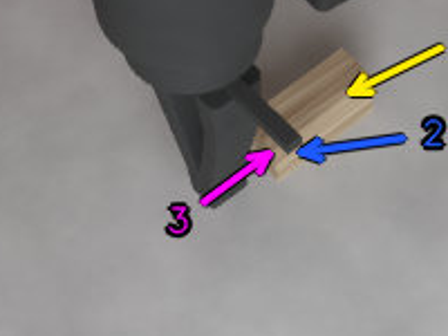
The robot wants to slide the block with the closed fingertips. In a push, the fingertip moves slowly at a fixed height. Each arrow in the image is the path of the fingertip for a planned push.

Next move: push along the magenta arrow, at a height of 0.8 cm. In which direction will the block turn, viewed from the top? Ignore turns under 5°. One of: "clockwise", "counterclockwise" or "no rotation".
no rotation
